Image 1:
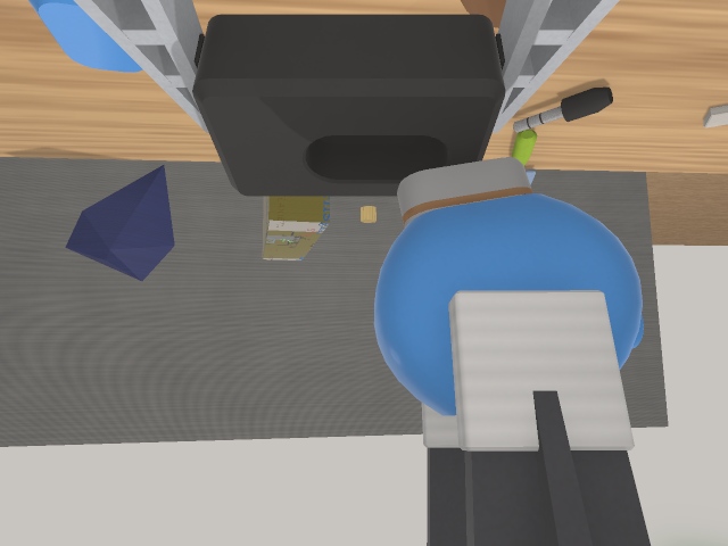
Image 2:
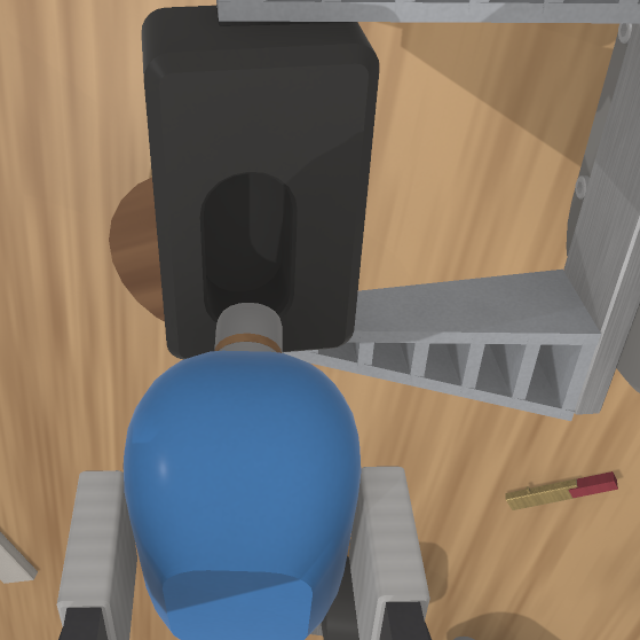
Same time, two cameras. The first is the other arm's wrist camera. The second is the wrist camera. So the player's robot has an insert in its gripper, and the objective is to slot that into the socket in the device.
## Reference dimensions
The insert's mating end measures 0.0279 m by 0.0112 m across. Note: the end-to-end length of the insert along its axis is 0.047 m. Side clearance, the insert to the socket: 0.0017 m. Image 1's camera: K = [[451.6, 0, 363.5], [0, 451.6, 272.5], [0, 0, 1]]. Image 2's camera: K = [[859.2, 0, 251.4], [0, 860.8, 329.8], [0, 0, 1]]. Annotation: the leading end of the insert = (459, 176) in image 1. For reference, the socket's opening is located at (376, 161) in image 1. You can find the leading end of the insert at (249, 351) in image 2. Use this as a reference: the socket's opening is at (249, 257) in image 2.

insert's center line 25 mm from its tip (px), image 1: (489, 286)
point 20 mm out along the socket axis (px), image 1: (378, 240)
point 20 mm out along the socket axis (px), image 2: (264, 334)
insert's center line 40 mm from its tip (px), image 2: (240, 564)
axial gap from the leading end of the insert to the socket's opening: 0.004 m
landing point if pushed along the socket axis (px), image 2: (247, 337)
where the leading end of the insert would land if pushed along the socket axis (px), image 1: (457, 162)

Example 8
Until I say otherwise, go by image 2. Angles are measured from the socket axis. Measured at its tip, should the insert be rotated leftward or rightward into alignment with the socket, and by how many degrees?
Leftward, 10°

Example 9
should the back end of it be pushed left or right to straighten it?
right

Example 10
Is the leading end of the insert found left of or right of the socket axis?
left

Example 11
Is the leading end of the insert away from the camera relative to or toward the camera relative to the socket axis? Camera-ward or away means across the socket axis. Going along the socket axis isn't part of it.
away

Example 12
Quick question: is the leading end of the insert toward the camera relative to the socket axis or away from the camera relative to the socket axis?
away

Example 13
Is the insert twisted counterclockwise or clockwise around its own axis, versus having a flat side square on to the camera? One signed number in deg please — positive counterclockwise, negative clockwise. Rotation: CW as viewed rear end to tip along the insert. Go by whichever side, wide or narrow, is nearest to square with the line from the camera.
2

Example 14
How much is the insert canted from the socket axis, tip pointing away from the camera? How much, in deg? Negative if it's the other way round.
-9
